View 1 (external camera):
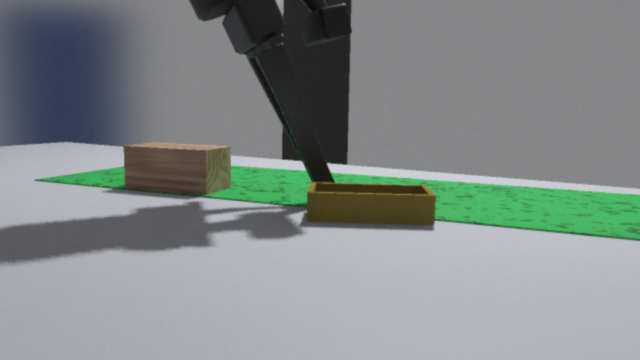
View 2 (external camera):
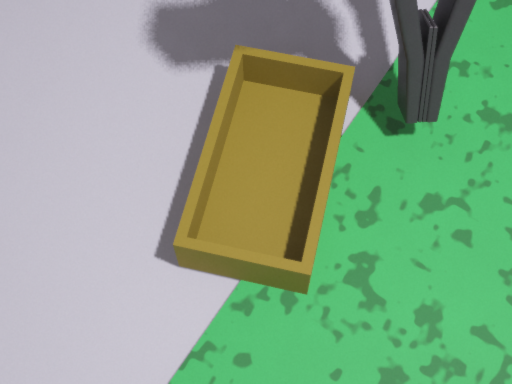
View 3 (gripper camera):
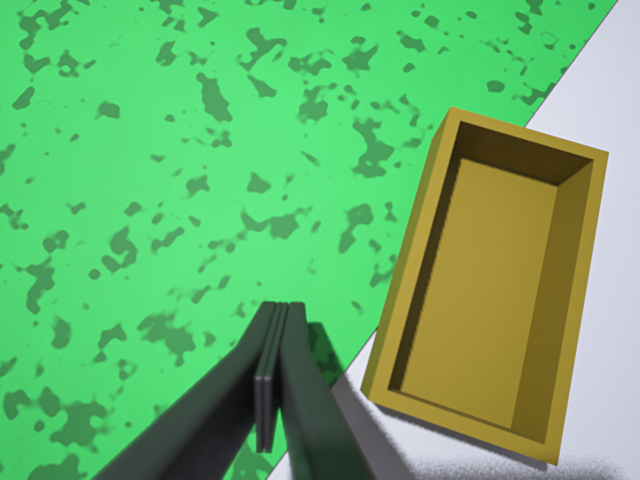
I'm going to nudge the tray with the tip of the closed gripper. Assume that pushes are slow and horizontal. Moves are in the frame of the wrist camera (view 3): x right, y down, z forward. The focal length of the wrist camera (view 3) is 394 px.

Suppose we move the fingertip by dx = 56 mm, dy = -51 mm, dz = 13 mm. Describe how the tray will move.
It slides, and turns clockwise by about 15° (seen from above).

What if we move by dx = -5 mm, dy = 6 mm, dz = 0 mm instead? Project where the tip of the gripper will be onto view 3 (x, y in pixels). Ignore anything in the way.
(267, 347)

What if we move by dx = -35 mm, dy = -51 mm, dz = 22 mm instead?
(186, 167)
